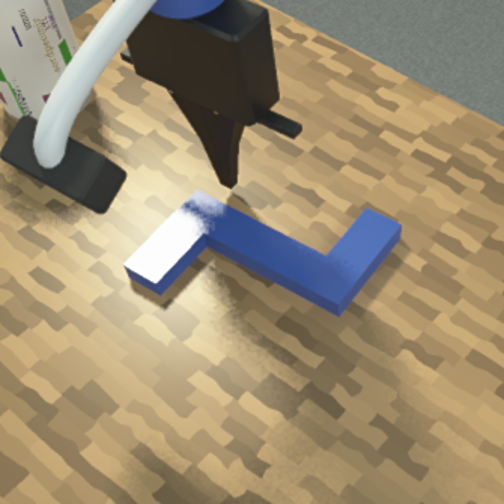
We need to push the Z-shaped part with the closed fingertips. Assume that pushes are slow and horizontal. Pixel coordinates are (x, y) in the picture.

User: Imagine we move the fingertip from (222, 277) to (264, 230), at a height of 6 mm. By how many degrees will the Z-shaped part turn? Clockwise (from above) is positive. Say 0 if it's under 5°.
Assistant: 12
